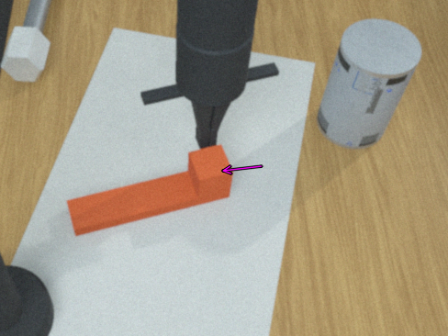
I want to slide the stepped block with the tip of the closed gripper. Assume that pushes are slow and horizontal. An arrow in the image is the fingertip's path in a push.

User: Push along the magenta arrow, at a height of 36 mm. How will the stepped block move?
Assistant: It slides along with almost no turn.
